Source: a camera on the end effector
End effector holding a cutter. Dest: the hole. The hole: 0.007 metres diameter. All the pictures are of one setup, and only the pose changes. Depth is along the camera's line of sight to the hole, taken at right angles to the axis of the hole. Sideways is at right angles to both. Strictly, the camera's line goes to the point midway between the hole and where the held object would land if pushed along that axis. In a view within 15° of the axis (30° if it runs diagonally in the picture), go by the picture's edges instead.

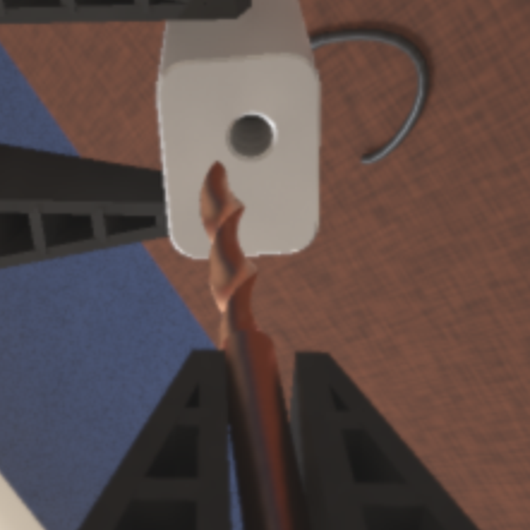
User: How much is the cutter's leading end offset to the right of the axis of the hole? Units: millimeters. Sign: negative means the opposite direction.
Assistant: -5.4
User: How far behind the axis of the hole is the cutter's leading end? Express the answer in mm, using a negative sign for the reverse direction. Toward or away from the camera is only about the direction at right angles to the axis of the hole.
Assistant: -1.7
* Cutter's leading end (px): (218, 180)
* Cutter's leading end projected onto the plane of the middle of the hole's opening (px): (217, 129)
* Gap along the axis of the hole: 20.5 mm

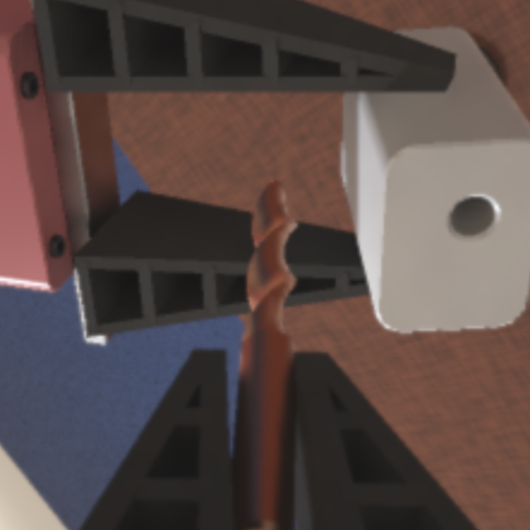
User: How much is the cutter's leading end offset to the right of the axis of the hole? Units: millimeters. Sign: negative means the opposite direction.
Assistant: -27.3
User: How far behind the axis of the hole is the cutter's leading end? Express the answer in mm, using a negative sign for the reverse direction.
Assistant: -19.9
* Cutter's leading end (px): (275, 200)
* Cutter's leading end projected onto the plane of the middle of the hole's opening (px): (272, 167)
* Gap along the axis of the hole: 11.7 mm

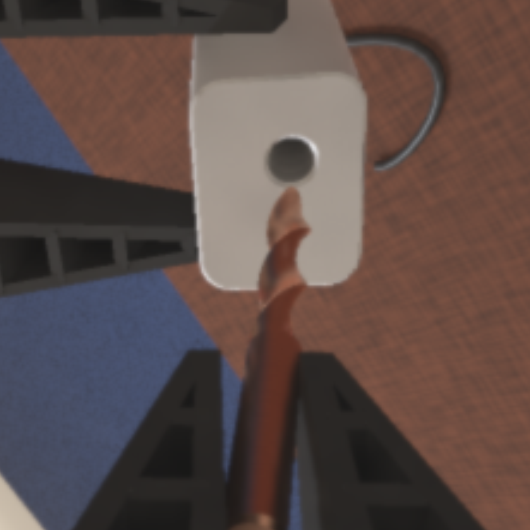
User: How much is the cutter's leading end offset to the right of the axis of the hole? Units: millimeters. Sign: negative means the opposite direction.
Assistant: -0.9
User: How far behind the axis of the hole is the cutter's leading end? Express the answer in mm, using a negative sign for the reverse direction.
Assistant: 4.1
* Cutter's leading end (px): (292, 206)
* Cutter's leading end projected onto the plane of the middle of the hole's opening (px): (289, 188)
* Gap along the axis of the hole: 6.4 mm

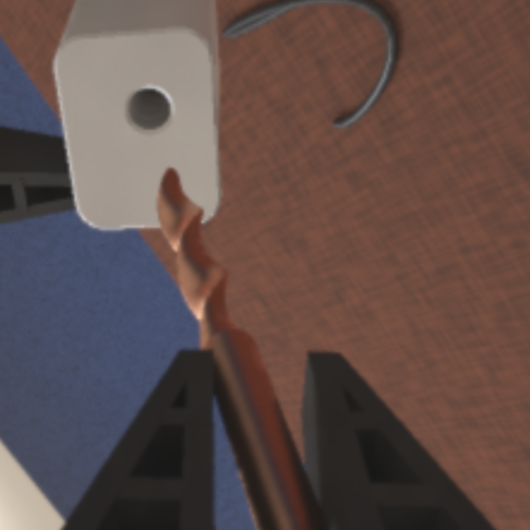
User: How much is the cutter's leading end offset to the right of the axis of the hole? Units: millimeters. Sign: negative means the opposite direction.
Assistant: 4.6
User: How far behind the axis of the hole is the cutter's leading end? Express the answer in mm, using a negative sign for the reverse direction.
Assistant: 0.5
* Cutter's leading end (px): (171, 187)
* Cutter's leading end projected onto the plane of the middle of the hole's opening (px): (177, 116)
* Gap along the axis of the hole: 26.3 mm

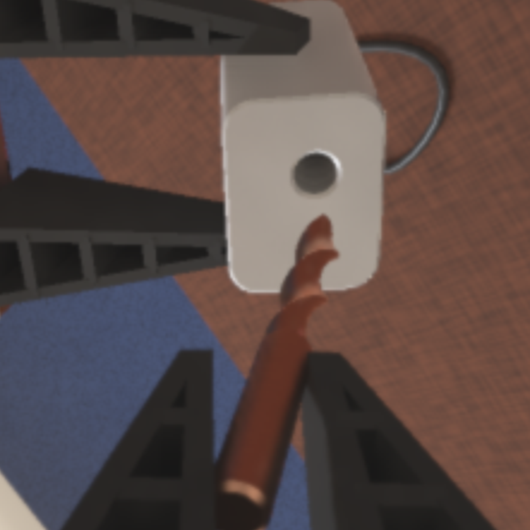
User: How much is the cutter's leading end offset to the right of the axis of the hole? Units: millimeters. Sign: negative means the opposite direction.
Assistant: -0.7
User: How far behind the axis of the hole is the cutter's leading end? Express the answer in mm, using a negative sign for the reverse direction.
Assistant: 2.0
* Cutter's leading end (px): (323, 234)
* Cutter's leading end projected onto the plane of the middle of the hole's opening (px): (313, 187)
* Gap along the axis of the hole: 17.2 mm
